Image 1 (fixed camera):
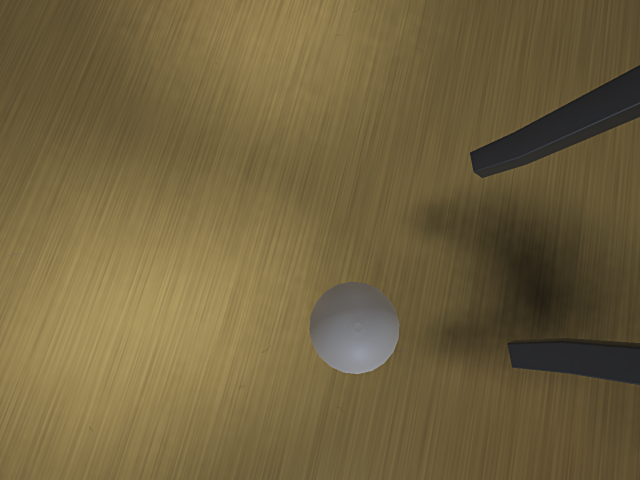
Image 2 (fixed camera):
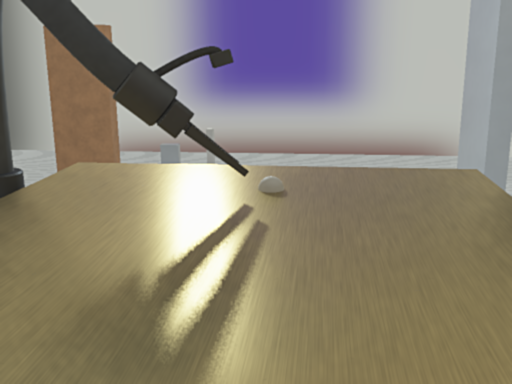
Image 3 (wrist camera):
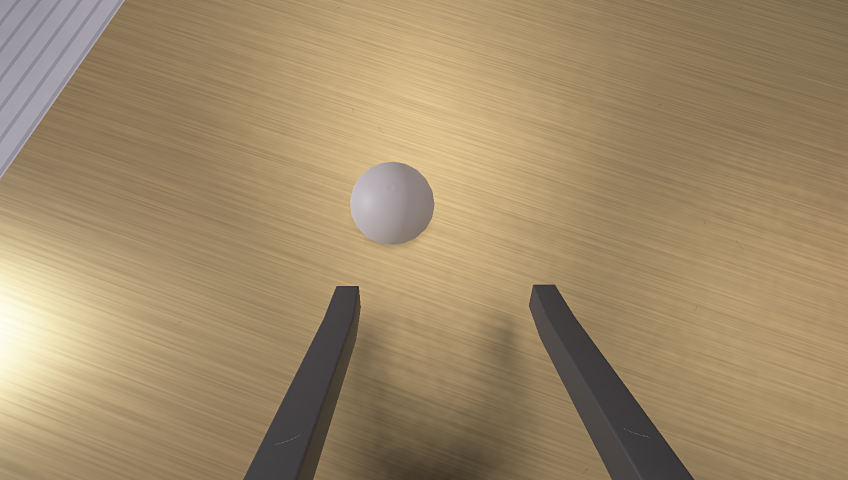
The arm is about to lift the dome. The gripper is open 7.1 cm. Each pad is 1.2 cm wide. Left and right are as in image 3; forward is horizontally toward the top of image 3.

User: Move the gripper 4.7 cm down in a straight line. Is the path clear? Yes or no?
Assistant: No
